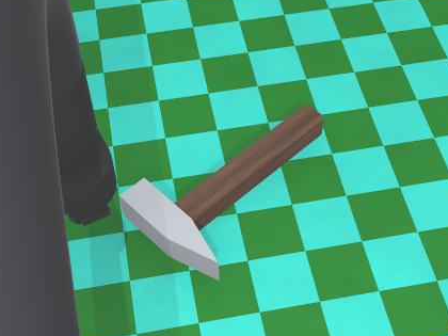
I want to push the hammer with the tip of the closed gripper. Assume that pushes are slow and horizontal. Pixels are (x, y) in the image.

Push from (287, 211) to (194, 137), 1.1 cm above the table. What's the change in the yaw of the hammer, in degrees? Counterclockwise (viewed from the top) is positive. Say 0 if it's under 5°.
50
